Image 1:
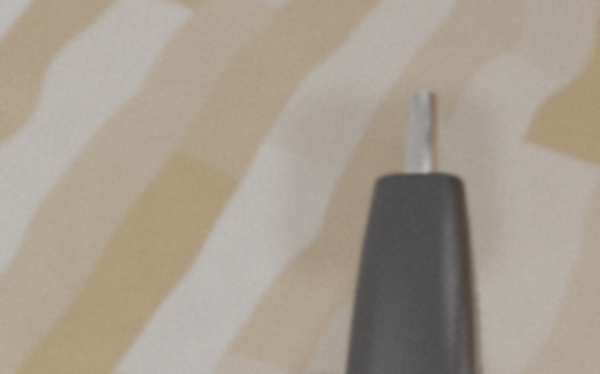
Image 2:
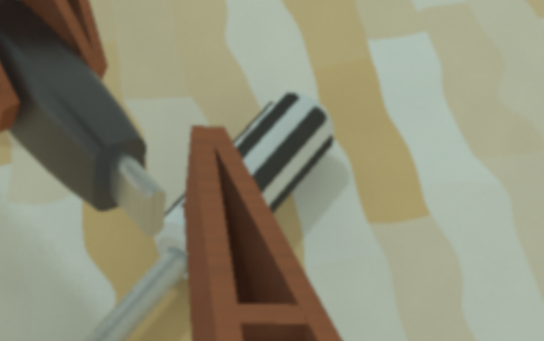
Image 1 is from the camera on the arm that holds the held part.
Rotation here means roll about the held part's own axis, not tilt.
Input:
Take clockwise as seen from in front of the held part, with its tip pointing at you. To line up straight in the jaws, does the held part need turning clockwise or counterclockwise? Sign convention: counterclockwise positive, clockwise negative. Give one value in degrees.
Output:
7

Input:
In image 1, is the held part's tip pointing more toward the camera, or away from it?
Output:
Away

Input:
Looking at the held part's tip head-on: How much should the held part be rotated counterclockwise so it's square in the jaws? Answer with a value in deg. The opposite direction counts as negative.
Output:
7

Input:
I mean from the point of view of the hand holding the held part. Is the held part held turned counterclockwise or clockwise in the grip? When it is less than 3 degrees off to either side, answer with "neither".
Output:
Counterclockwise

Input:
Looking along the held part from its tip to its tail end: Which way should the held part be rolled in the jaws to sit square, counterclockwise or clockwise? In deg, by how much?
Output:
7 degrees counterclockwise
